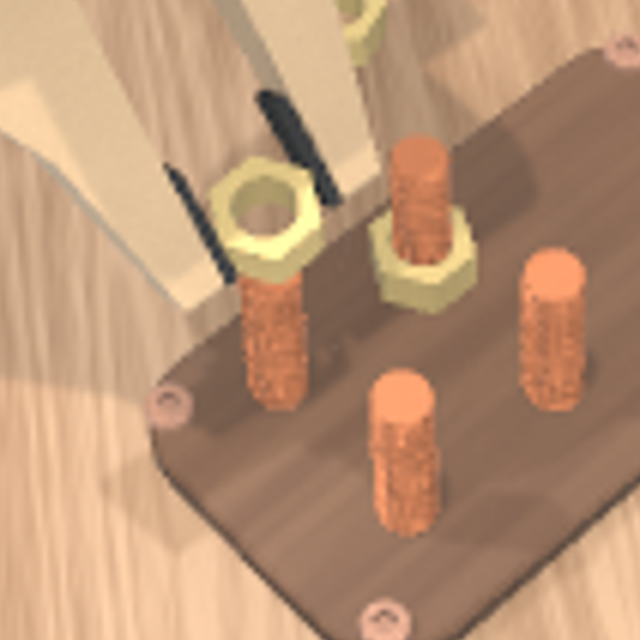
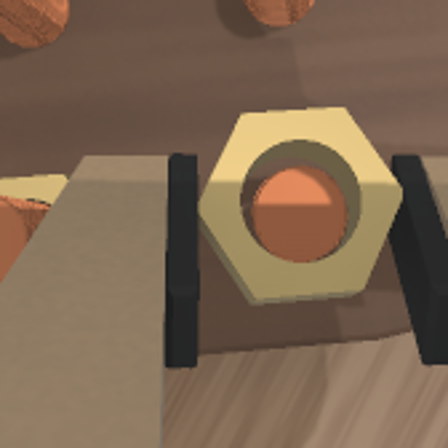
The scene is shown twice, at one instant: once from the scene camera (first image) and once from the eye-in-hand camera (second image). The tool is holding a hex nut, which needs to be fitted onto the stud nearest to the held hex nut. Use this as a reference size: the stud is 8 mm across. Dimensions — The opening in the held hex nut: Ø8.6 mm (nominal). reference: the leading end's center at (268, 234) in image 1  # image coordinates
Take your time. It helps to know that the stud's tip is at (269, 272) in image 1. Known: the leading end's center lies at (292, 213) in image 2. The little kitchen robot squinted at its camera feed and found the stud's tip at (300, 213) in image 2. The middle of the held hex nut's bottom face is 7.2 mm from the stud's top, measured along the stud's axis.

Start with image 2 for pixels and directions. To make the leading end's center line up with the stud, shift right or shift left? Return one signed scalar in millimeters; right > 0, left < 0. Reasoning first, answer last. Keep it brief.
Leading end at (292, 213), stud at (300, 213)
Gap along the axis ≈ 7.2 mm
Pushed straight on, it lands at (292, 217)
Its miss has a component of 7.8 px left
Scale that way ≈ 12.24 px/mm
Offset = 7.8 / 12.24 = 0.6 mm
=> 0.6
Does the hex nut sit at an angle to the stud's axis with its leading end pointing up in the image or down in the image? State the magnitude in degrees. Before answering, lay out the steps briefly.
Leading end at (292, 213)
10 mm back along its center line: (306, 193)
If it were straight, that would be at (291, 207)
The difference has a component of 14.1 px up in the image
At about 15.14 px/mm, that's 14.1 / 15.14 = 0.9 mm
Its back end leans asin(0.9 / 10) = 5° that way, so its leading end points down in the image
=> Down, 5°
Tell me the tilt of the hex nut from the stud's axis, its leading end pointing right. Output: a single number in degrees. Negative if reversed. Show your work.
Leading end at (292, 213)
10 mm back along its center line: (306, 193)
If it were straight, that would be at (291, 207)
The difference has a component of 14.6 px right
At about 14.86 px/mm, that's 14.6 / 14.86 = 1.0 mm
Its back end leans asin(1.0 / 10) = 6° that way, so its leading end points left
=> -6
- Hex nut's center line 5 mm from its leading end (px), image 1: (265, 214)
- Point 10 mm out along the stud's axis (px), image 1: (264, 224)
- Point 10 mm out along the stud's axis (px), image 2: (300, 207)
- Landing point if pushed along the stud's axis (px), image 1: (271, 268)
